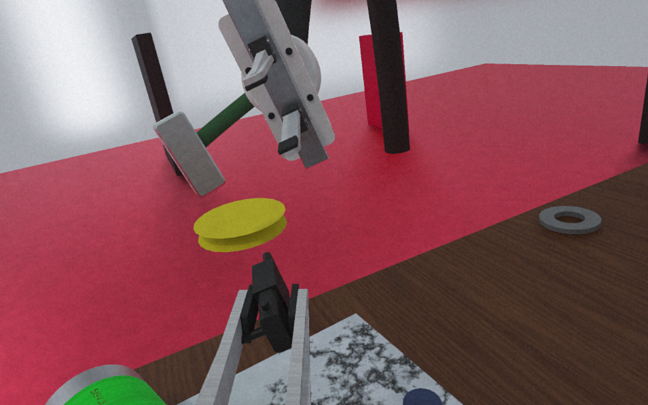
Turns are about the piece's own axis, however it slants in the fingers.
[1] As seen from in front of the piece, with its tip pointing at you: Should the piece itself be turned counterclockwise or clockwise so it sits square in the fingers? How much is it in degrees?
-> Counterclockwise, 19°
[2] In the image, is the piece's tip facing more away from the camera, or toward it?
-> Away
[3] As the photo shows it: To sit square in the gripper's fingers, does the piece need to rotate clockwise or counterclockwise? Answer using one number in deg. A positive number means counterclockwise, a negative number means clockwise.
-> -19
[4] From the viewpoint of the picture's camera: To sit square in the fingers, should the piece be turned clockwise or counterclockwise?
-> Clockwise
